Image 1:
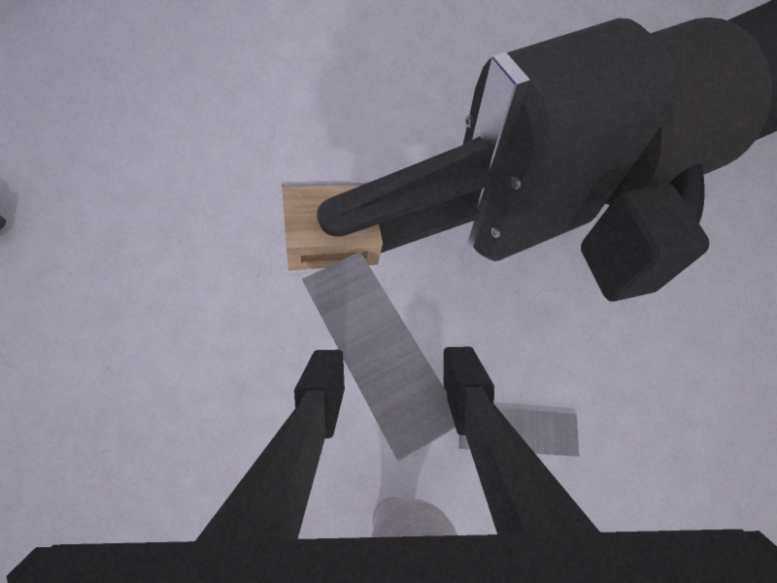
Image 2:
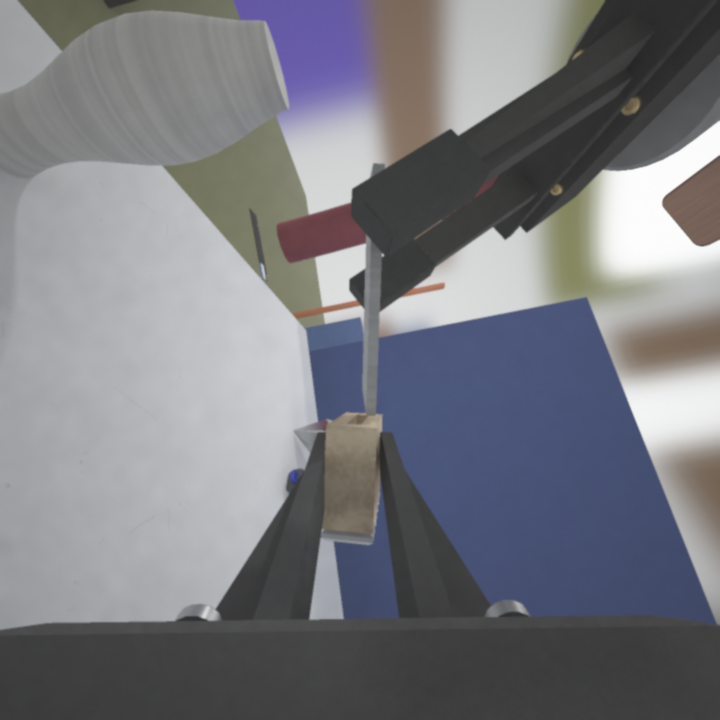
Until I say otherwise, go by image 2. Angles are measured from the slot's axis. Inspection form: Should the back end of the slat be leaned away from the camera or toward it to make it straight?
The back end should be leaned 19° away from the camera.
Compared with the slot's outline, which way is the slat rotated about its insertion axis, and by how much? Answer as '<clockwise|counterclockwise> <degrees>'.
counterclockwise 10
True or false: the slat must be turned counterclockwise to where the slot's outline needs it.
False
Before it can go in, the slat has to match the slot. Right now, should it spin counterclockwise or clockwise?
clockwise
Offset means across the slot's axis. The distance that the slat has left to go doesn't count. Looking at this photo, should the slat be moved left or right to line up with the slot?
It should be moved left.
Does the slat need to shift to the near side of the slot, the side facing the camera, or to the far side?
near
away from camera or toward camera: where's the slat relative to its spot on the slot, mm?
away from camera, 1.6 mm
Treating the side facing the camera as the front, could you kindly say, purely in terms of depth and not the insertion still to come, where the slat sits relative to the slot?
Behind it
